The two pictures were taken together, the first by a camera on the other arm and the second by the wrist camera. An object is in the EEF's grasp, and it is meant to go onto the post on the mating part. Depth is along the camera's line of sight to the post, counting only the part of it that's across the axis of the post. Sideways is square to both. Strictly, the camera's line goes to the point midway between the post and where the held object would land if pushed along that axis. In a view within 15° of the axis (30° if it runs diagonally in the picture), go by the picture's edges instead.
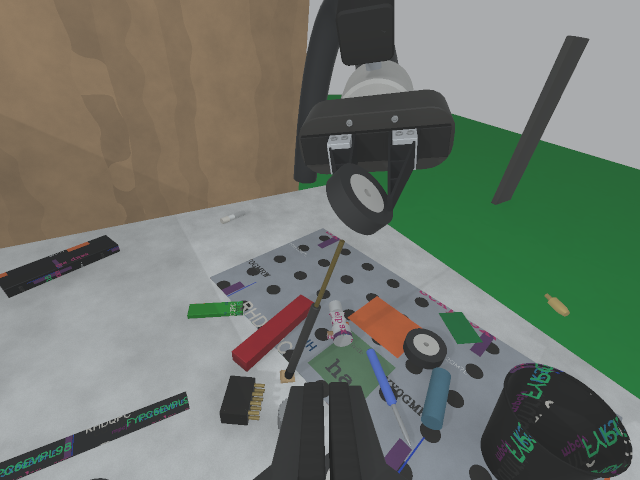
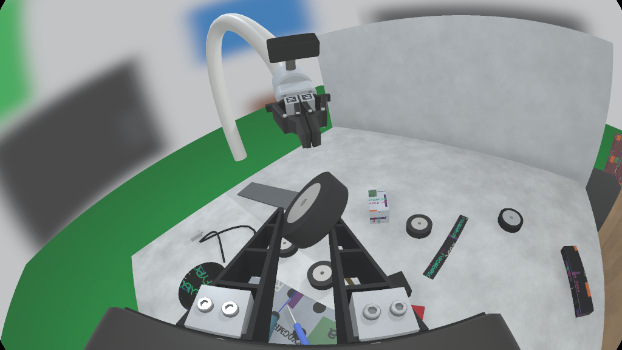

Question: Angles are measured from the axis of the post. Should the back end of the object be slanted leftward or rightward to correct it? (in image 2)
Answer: It should be slanted rightward.
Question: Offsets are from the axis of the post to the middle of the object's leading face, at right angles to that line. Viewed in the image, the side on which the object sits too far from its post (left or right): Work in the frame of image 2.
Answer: Right
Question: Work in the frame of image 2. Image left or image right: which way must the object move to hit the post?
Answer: Image left
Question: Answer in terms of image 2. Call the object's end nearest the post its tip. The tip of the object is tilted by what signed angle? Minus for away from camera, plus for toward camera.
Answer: +20°
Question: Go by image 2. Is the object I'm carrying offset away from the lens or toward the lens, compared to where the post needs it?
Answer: It's offset away from the lens.
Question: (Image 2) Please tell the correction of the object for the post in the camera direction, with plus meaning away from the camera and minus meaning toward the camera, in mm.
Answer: -9 mm
